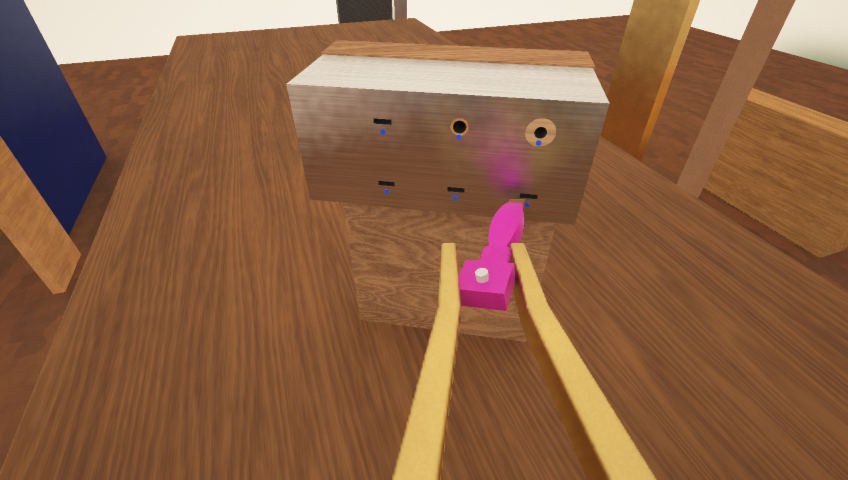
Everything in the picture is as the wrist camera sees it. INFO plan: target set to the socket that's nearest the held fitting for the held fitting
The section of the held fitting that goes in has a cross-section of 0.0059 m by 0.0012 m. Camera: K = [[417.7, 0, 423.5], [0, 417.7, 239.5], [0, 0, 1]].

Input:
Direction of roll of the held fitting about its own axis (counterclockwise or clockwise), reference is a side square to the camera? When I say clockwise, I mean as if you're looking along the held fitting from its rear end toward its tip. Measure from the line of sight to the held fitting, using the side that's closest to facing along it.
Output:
Counterclockwise

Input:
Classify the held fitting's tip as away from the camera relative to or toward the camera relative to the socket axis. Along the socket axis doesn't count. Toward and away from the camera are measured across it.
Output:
Away

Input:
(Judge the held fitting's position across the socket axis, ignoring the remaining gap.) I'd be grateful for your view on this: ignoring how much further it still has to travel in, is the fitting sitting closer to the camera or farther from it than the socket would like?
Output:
farther

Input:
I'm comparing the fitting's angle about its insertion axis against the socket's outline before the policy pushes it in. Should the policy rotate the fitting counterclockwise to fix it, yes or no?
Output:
No.

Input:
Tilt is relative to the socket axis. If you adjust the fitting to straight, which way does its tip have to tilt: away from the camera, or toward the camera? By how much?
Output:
Toward the camera, 2 degrees

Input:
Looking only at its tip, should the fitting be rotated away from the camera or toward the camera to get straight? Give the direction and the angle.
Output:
Toward the camera, 2°

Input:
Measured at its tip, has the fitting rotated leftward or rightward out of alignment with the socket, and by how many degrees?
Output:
Rightward, 11°

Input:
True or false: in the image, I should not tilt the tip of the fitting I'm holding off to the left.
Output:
False

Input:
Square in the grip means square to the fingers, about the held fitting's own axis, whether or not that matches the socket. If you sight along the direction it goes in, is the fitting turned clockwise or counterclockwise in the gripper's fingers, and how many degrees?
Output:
Counterclockwise, 13 degrees

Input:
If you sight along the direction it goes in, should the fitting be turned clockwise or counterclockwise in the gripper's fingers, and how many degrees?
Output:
Clockwise, 13 degrees
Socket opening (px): (528, 196)
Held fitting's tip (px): (517, 200)
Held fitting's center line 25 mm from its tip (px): (503, 237)
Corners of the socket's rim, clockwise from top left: (520, 193), (538, 194), (537, 199), (519, 197)
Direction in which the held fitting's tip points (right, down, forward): [0.36, -0.58, 0.73]

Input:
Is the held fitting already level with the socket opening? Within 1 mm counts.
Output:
Yes
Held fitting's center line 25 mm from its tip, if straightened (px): (518, 240)
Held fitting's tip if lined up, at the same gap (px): (528, 197)
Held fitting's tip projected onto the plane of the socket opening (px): (517, 199)
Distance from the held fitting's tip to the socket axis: 4.3 mm
